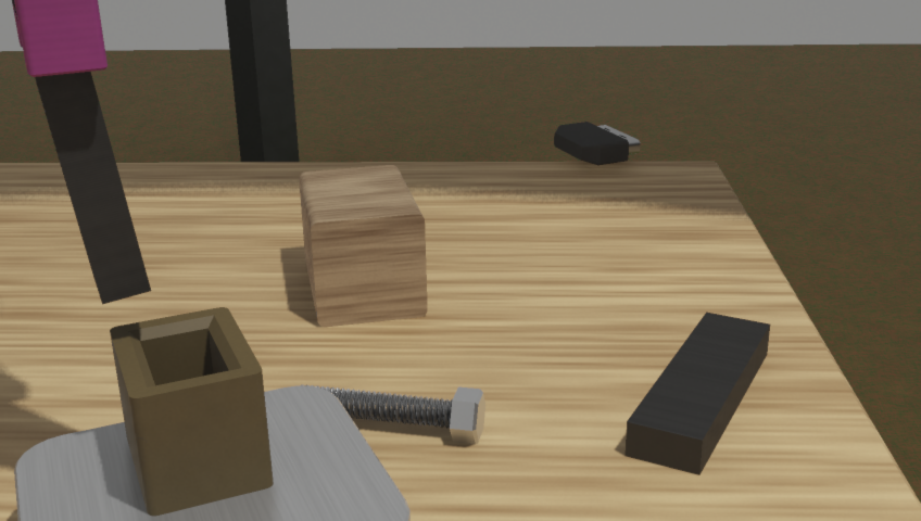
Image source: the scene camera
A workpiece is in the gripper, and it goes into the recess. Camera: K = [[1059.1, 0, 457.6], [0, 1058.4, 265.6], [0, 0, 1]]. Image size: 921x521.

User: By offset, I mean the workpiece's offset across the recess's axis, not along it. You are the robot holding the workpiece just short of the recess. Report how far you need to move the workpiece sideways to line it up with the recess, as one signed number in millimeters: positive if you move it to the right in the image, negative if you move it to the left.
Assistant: +10.6 mm

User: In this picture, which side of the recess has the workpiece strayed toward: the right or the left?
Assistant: It has strayed toward the left.

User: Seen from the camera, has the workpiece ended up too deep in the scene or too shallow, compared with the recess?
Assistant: Too deep

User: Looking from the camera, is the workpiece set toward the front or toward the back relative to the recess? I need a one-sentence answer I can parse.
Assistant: It is set toward the back.

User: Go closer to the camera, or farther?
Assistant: Closer.

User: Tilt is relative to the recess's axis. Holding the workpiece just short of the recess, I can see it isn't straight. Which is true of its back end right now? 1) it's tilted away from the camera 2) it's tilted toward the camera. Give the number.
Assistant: 1

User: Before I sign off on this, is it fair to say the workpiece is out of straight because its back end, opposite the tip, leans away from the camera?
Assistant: Yes

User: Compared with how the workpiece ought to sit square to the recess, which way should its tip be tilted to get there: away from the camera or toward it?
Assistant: Away from the camera

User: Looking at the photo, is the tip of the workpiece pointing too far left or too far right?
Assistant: It's pointing too far right.

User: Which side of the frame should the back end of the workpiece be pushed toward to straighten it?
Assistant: Right
